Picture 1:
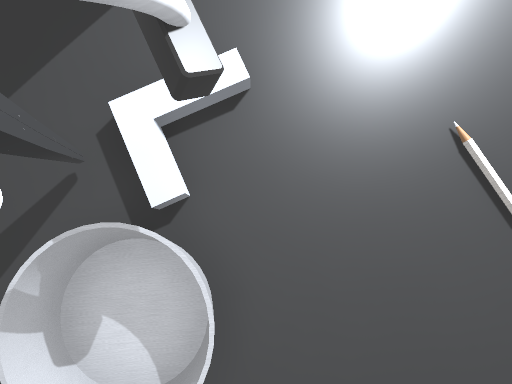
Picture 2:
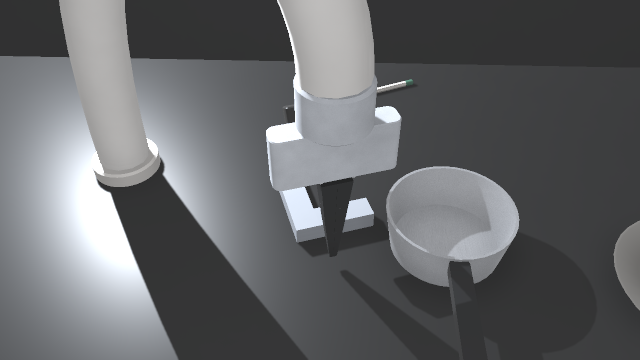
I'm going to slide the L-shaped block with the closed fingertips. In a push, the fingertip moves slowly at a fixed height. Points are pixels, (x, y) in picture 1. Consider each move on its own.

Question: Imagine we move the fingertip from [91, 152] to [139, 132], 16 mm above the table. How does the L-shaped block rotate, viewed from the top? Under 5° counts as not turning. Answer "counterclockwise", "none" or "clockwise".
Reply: none

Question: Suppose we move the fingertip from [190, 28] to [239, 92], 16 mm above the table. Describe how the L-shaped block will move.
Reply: It slides, and turns clockwise by about 25° (seen from above).

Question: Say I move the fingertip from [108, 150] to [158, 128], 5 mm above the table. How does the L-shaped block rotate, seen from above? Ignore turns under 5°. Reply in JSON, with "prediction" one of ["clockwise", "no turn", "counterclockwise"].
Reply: {"prediction": "no turn"}
